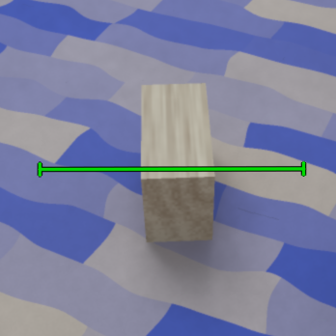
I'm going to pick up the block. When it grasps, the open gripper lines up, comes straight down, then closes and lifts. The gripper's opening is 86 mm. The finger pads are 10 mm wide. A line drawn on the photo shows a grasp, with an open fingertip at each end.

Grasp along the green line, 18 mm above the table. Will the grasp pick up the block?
Yes.
